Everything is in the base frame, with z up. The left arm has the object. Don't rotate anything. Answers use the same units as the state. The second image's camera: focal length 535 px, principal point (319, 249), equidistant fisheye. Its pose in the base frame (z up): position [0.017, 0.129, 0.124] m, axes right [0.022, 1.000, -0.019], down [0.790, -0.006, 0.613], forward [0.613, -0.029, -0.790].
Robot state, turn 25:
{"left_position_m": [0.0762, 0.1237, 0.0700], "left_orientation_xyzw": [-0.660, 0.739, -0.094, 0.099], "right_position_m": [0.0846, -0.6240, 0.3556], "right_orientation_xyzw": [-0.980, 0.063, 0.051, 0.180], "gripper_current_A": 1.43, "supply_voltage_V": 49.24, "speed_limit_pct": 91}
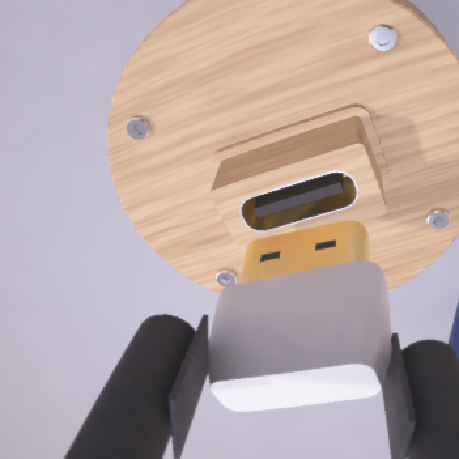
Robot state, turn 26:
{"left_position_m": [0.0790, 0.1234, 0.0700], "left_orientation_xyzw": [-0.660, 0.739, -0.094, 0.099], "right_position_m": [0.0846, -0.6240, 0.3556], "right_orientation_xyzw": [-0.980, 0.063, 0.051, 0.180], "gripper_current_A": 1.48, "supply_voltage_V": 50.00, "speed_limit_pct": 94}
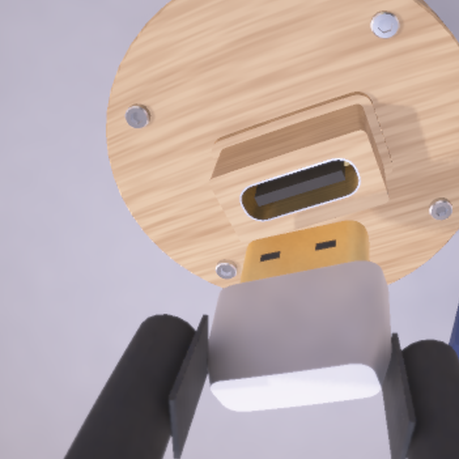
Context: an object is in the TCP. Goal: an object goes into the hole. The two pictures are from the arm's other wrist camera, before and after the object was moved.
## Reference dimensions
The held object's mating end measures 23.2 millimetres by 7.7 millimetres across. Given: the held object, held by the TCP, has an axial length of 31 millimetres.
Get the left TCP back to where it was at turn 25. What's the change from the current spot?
[-0.0028, 0.0003, 0.0000]

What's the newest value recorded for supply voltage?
50.00 V

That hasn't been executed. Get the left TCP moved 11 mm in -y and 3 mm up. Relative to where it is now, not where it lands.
[0.0000, -0.0110, 0.0030]

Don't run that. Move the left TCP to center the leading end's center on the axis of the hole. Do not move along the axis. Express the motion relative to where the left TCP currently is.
[-0.0048, -0.0018, 0.0000]
